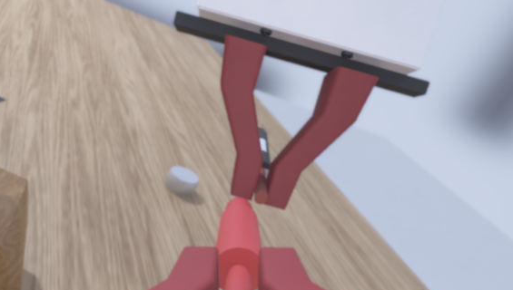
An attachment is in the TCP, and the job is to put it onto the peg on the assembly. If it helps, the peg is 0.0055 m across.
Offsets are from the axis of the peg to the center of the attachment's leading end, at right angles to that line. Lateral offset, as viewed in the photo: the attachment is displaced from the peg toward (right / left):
Left
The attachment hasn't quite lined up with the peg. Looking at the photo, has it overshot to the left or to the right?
It has overshot to the left.
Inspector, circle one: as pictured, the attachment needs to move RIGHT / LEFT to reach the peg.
Right
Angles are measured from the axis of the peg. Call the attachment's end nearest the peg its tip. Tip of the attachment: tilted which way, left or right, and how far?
2° to the left
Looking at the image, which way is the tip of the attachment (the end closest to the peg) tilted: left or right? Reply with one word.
left
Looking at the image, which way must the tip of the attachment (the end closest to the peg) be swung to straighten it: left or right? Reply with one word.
right
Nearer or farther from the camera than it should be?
farther
